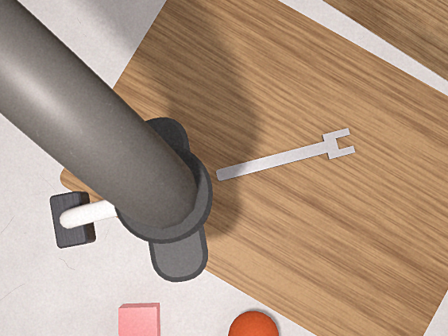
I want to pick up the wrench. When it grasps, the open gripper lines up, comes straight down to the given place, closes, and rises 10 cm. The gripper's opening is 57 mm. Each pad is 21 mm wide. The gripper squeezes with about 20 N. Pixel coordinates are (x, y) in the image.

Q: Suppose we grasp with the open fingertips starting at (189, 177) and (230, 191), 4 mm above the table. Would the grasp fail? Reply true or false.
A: true
